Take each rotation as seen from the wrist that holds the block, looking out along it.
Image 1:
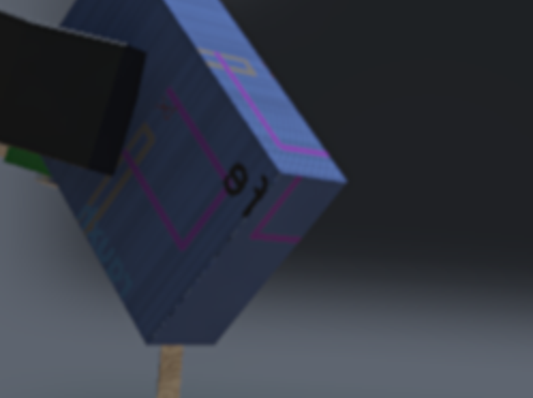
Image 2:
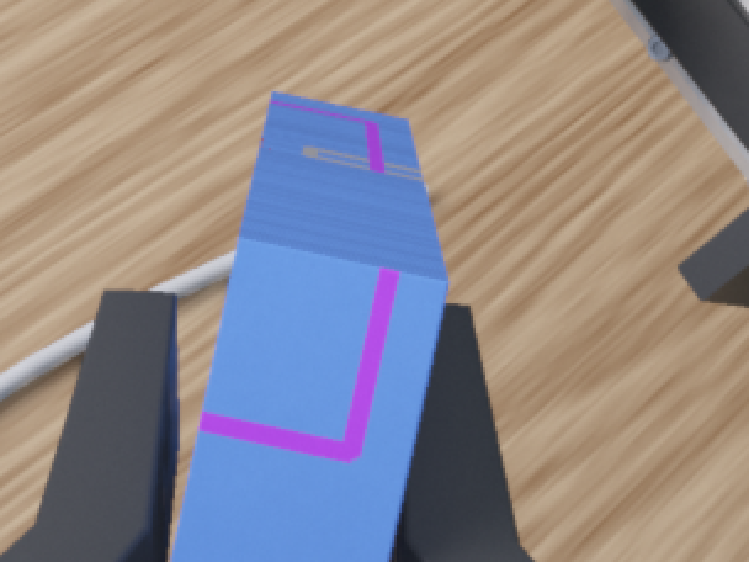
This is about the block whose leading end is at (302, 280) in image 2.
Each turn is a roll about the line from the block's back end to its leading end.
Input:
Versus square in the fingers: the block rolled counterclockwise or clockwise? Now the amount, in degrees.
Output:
clockwise, 9 deg
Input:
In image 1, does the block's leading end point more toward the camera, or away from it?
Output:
toward
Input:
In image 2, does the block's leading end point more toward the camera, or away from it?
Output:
away
